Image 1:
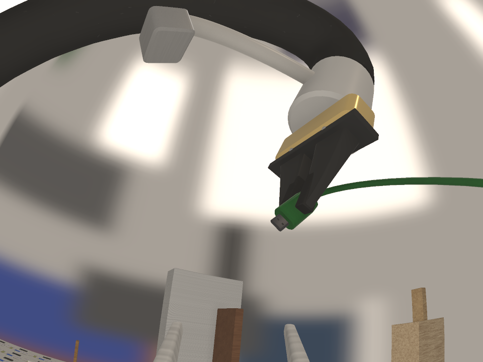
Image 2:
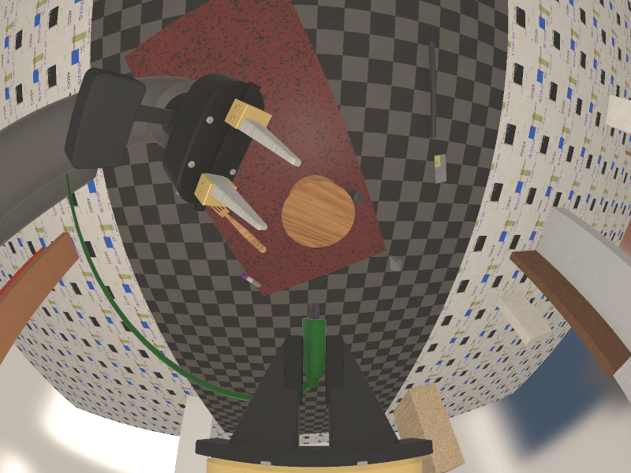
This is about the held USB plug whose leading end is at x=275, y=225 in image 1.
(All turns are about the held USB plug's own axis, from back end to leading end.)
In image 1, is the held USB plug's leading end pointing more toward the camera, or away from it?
toward
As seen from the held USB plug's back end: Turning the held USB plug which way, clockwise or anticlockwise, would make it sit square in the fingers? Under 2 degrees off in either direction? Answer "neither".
anticlockwise
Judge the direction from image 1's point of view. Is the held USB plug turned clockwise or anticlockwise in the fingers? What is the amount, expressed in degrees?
anticlockwise, 22 degrees
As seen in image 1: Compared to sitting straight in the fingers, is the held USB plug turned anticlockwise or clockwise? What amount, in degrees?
anticlockwise, 22 degrees
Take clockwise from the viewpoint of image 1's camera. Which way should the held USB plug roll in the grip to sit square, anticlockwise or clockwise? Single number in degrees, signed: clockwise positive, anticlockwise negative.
22
